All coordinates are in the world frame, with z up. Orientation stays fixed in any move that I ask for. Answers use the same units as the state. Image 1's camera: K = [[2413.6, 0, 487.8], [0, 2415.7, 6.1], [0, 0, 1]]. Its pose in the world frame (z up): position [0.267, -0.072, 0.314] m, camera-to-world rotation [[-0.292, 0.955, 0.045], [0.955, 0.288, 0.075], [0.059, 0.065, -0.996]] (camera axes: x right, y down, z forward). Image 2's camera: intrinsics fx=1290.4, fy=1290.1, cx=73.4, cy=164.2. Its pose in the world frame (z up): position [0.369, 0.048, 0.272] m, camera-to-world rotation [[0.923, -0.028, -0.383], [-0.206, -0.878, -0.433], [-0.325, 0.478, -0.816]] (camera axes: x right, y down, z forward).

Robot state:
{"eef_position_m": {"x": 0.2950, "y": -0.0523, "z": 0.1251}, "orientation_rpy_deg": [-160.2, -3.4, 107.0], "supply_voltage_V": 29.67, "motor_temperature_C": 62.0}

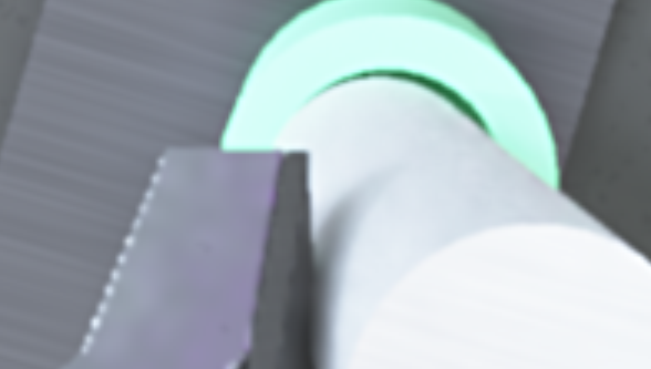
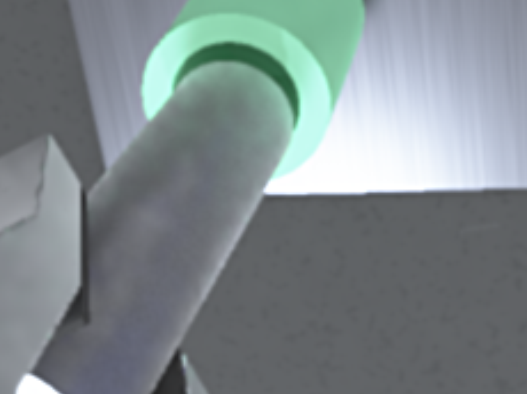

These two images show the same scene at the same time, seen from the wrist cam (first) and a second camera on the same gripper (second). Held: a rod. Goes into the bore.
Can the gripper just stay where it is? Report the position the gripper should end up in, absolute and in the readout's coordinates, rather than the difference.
{"x": 0.2950, "y": -0.0523, "z": 0.1251}
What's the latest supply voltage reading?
29.67 V
